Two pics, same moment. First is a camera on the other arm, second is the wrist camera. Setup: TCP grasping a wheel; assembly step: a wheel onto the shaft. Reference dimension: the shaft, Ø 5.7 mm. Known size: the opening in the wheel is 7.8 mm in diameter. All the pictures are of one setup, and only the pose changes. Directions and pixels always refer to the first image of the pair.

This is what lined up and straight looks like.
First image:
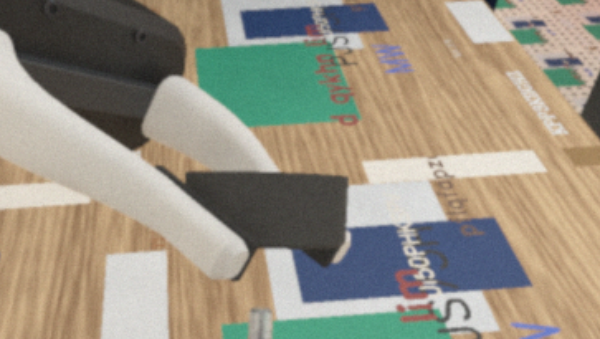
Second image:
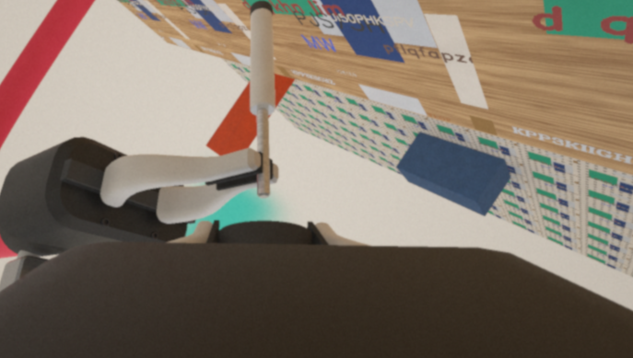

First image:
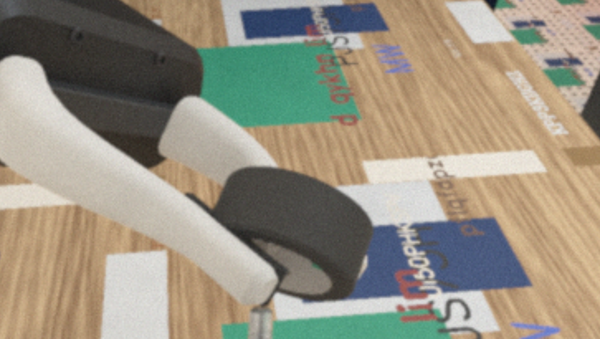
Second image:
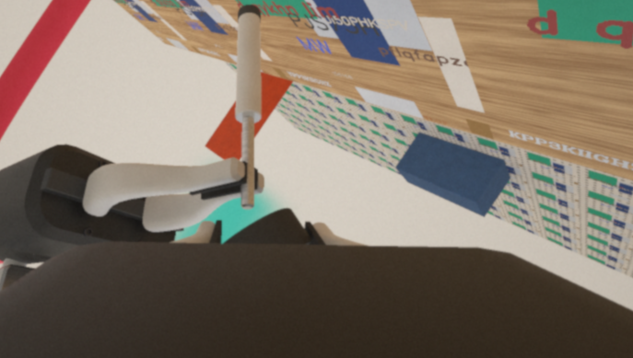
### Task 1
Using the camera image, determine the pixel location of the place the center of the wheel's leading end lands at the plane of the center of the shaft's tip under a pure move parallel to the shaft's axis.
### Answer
(273, 308)
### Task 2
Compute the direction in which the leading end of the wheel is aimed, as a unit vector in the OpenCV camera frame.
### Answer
[-0.37, 0.87, -0.32]

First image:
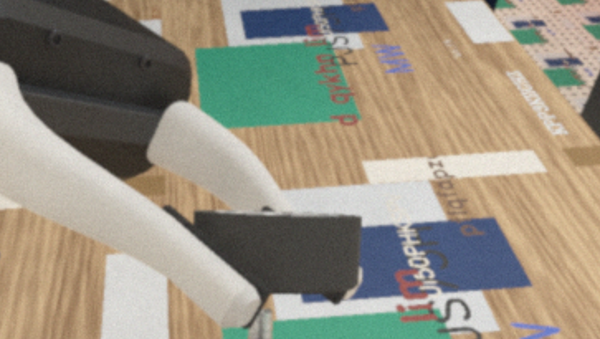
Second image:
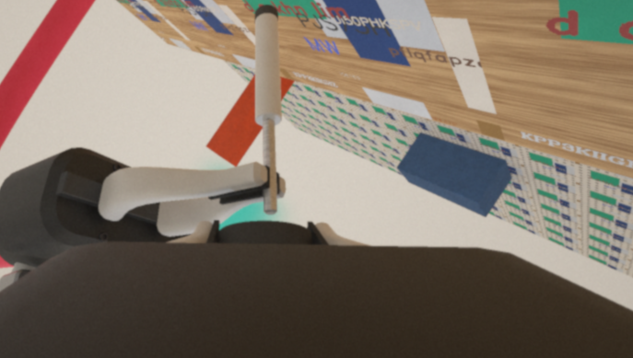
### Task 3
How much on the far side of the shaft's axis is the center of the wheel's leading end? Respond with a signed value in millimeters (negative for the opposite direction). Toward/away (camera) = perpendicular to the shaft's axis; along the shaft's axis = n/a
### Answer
-5
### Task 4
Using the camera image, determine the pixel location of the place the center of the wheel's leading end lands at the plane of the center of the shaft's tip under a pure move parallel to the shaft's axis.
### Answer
(272, 311)
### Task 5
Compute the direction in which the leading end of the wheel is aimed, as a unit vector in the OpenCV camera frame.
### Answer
[-0.03, 1.00, 0.08]

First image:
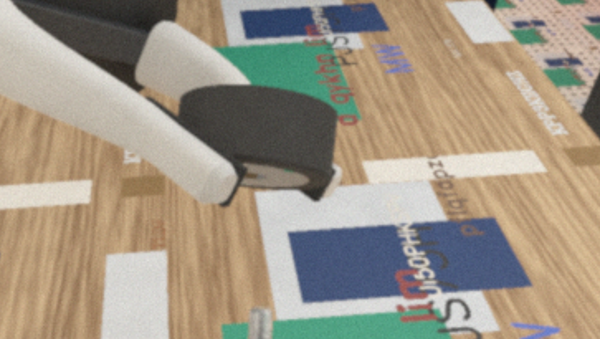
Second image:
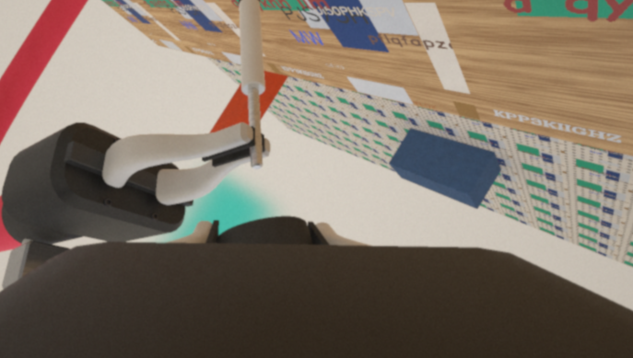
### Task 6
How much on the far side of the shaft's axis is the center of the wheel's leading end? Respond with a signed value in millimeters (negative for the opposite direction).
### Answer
3
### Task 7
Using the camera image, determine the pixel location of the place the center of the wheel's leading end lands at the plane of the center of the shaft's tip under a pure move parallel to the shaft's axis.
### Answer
(246, 305)
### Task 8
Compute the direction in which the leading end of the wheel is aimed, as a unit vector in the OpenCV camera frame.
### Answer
[-0.11, 0.99, -0.06]
